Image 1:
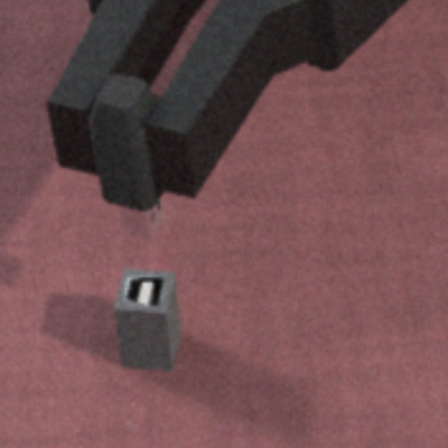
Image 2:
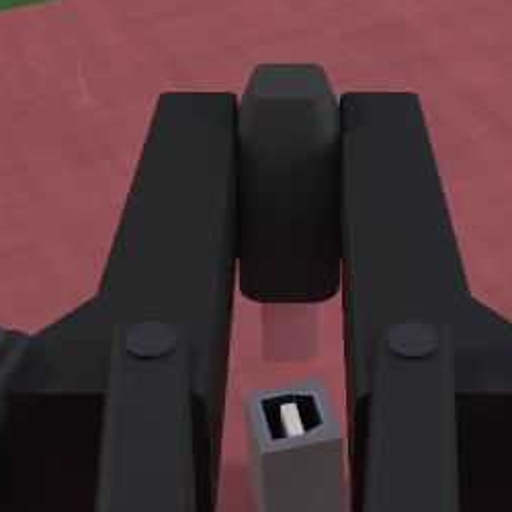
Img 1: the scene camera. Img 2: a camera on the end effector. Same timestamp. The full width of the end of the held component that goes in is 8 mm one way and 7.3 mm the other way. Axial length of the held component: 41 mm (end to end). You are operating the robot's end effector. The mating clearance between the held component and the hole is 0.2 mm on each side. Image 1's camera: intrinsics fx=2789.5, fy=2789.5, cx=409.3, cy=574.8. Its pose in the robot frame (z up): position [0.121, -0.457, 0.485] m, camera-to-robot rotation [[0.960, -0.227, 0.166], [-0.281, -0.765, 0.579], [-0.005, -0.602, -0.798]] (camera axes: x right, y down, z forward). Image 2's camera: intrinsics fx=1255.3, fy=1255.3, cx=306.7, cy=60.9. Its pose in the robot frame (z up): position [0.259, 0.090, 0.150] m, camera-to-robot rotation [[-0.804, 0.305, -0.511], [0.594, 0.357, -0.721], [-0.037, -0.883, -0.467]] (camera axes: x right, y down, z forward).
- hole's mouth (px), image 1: (144,290)
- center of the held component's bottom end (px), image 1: (143,226)
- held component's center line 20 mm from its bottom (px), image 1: (133,161)
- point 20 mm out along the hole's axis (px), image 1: (137,228)
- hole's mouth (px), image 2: (292,414)
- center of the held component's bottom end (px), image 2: (290,344)
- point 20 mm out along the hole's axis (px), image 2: (285,305)
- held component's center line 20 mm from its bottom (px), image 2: (289,222)
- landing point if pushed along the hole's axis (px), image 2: (295,435)
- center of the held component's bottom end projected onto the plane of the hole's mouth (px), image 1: (149,277)
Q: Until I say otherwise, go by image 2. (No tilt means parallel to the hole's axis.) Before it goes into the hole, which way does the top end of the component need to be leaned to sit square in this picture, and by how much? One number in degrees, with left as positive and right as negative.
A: 2°
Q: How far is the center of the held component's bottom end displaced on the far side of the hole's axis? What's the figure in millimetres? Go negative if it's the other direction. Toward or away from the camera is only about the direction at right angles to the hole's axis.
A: -4.1
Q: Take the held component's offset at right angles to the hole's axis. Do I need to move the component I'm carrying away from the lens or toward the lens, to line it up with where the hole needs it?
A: I need to move it away from the lens.
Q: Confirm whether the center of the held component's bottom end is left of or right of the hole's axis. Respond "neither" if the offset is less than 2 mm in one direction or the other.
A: neither
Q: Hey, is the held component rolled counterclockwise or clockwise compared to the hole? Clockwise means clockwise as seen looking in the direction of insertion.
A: clockwise
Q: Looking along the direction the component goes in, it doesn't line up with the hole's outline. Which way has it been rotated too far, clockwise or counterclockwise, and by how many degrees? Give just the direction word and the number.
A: clockwise 14
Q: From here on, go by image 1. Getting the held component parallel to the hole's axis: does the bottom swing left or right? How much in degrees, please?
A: 2° left
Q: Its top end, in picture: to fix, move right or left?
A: right
